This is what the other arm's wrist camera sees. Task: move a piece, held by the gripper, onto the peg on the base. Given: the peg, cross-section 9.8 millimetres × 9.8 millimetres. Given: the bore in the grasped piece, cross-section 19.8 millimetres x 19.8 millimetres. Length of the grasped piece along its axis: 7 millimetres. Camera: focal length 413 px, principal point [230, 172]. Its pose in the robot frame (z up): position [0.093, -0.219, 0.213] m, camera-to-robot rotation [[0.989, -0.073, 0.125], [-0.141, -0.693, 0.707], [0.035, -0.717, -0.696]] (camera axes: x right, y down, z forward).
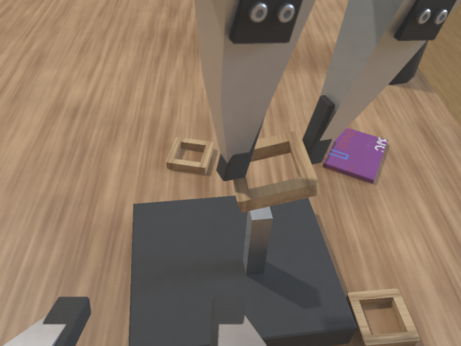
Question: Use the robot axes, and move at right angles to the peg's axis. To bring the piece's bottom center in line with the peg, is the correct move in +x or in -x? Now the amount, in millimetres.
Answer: 0.5 mm +x

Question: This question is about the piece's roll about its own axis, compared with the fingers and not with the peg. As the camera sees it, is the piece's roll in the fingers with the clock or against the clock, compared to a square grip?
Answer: with the clock

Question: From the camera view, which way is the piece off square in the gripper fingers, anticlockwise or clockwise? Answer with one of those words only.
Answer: clockwise

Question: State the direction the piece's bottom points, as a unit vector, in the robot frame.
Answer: [0.23, 0.02, -0.97]

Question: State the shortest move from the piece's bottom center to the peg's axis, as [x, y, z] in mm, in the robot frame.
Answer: [0.5, 10.5, 0.0]

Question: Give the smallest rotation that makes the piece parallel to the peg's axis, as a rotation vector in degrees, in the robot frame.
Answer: [-1, 13, 0]

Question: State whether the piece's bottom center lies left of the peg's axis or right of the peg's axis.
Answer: Right

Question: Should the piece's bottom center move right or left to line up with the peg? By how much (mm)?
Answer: 2.7 mm left

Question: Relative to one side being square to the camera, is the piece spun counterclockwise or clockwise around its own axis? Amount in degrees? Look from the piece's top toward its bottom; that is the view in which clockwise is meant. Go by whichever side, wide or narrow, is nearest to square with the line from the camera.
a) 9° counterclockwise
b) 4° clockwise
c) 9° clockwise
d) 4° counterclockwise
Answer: d

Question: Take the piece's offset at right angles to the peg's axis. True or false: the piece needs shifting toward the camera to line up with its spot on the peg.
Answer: False

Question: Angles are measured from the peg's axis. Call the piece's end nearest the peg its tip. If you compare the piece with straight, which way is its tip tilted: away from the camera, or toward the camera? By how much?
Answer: Away from the camera, 5 degrees

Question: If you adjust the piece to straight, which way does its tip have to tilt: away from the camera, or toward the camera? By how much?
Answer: Toward the camera, 5 degrees

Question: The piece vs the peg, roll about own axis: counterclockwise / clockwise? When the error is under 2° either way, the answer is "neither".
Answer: neither

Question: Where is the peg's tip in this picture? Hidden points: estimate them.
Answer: [260, 211]

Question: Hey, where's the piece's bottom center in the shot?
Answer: [271, 175]

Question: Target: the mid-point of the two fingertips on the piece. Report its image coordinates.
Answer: [271, 166]

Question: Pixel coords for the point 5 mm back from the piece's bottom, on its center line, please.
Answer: [270, 167]

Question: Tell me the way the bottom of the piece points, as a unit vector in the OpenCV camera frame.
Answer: [0.19, 0.67, 0.72]

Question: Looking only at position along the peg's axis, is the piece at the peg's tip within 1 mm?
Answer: No

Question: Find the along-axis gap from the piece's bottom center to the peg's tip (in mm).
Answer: 33.7

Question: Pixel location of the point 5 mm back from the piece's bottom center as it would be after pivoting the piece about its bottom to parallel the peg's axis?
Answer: [273, 166]

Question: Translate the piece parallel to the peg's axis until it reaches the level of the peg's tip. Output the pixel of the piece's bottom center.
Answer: [263, 229]

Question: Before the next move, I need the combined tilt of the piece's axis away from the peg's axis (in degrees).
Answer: 13
